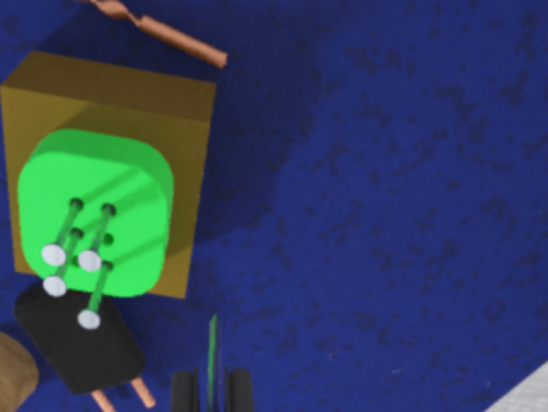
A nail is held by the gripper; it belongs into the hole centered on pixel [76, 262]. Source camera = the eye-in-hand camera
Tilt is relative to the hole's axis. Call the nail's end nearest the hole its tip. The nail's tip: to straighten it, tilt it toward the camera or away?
Toward, by 2.8°.
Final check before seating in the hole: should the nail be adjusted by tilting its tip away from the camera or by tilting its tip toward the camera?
It should be adjusted by tilting its tip 2.8° toward the camera.
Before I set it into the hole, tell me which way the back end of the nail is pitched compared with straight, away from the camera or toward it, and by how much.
Toward the camera by 2.8°
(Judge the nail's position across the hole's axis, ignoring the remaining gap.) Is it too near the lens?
Yes
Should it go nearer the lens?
No
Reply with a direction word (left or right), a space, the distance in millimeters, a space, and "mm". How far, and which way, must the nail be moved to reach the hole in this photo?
left 36.9 mm
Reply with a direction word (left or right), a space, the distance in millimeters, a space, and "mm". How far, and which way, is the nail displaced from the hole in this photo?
right 36.9 mm
